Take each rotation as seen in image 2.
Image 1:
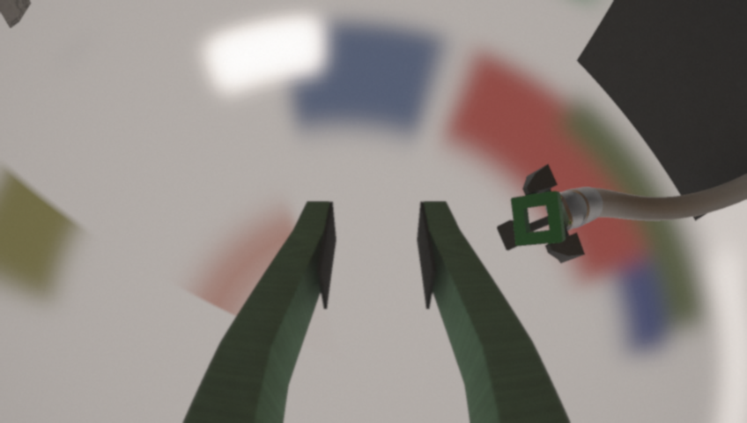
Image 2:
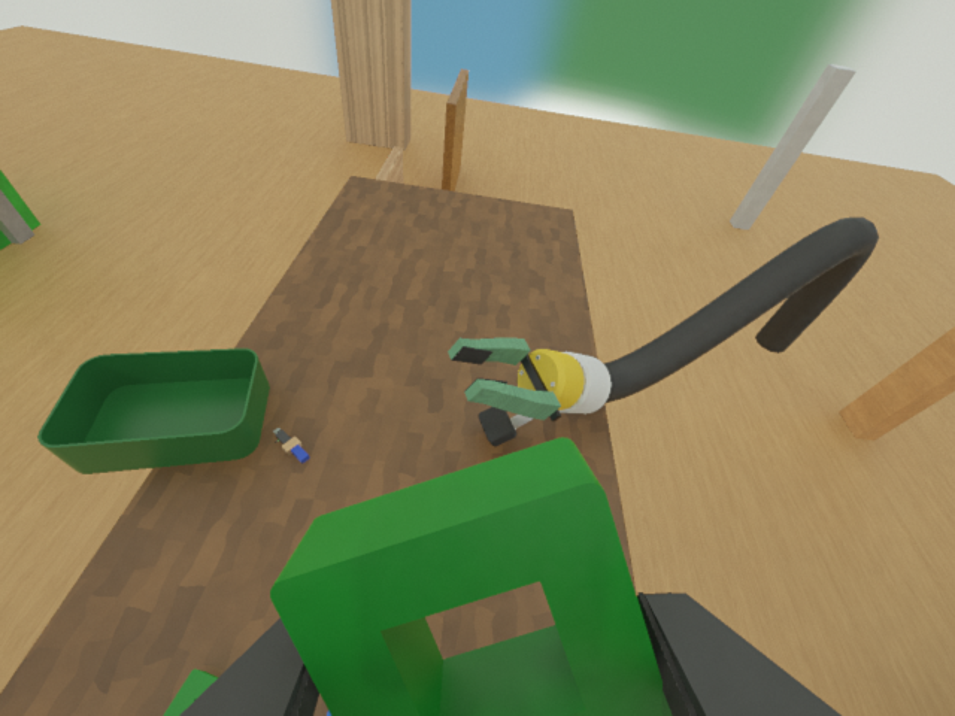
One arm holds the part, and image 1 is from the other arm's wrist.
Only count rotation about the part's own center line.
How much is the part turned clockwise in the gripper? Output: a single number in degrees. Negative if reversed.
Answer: -16
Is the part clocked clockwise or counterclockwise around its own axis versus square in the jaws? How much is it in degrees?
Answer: Counterclockwise, 16°
